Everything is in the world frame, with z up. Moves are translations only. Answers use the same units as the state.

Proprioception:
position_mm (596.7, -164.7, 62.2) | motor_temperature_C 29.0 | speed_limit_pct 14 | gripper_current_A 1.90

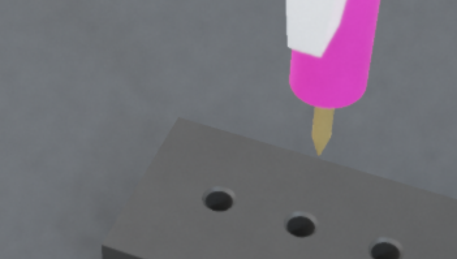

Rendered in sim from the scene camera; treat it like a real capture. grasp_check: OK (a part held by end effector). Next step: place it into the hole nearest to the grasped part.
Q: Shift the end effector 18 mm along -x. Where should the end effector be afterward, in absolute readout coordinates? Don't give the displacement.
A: (578.7, -164.7, 62.2)
